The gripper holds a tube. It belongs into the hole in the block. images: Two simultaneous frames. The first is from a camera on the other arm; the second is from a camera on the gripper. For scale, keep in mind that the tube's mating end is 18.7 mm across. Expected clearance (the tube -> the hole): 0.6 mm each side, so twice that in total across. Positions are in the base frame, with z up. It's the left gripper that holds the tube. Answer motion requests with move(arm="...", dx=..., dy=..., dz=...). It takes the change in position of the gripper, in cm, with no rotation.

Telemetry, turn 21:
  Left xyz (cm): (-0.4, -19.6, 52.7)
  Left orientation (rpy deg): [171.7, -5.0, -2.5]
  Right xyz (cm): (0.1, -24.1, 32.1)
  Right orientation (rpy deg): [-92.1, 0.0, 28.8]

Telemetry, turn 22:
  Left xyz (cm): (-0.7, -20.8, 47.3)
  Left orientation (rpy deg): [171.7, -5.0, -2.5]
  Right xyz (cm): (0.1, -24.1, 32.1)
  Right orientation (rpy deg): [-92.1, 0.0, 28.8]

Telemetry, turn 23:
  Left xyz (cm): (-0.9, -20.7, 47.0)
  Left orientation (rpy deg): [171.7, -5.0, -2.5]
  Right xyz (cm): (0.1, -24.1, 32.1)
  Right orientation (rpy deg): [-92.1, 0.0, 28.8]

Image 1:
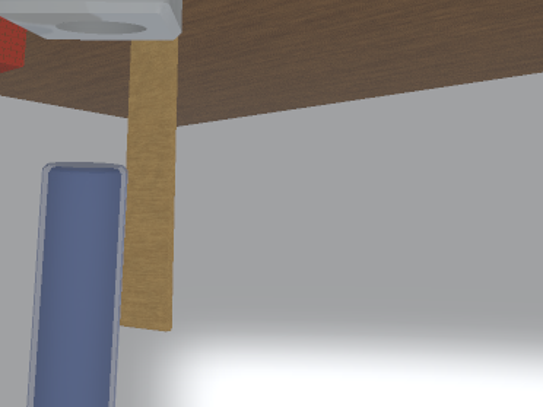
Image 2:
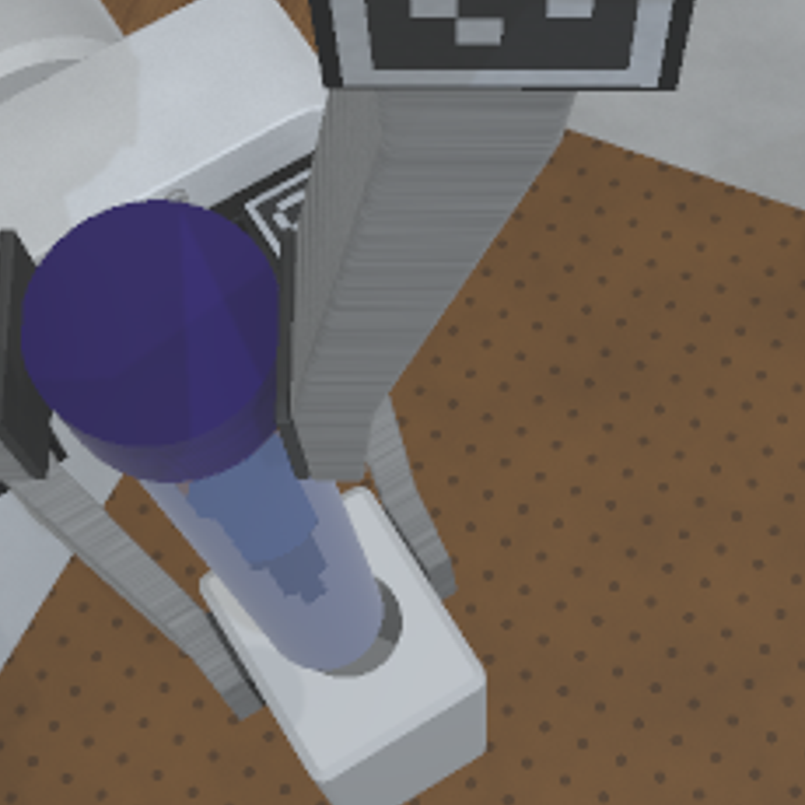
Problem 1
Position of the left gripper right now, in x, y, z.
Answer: (-0.9, -20.7, 47.0)
